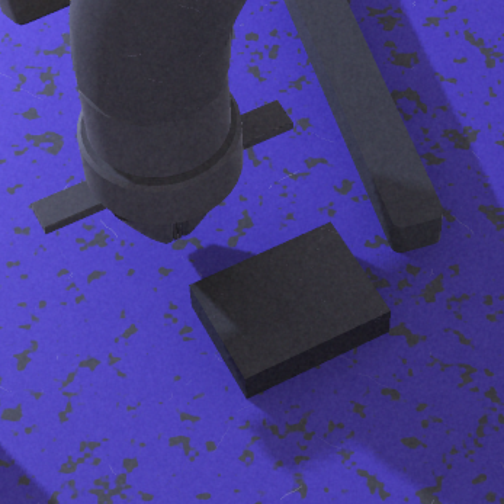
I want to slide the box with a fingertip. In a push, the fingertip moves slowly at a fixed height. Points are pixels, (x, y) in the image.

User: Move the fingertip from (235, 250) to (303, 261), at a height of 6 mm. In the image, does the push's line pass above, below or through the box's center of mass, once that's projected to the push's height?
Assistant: Above it

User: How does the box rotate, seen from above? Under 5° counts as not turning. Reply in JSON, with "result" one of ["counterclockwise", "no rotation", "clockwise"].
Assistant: {"result": "clockwise"}
